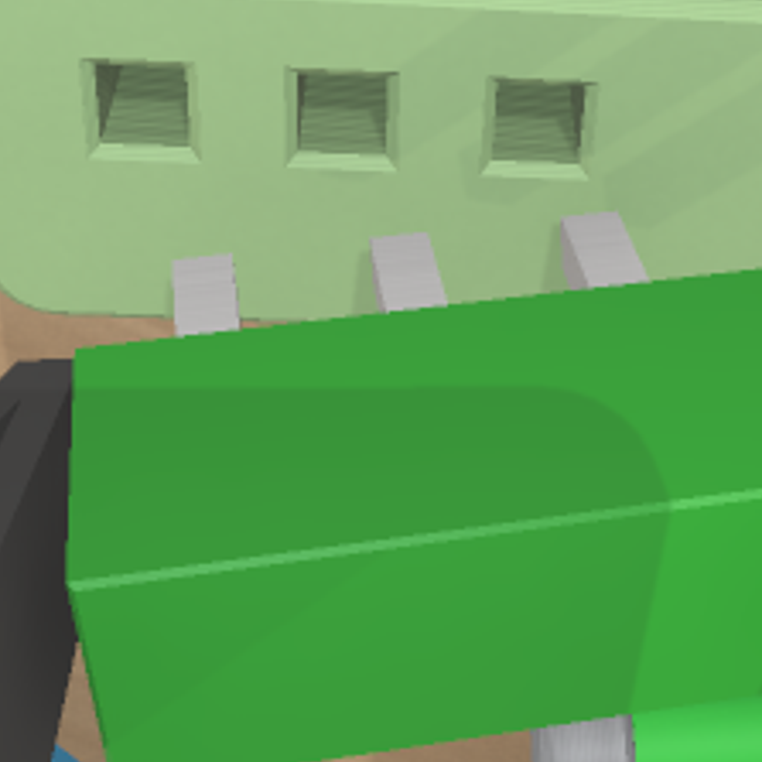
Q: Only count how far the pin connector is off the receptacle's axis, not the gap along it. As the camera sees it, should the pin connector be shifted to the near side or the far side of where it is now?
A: the near side
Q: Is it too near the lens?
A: No
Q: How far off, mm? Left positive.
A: -4.0 mm
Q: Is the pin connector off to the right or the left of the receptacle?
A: It's off to the right.
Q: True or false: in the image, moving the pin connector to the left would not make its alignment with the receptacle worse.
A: True
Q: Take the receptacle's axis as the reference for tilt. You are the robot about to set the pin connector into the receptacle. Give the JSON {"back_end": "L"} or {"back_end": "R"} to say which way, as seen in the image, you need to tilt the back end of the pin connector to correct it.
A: {"back_end": "L"}
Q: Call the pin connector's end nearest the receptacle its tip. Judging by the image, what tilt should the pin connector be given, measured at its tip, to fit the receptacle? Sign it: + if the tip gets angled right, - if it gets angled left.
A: 8°
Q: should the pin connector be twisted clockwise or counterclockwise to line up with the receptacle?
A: clockwise
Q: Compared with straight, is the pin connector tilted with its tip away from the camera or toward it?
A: It's tilted with its tip away from the camera.
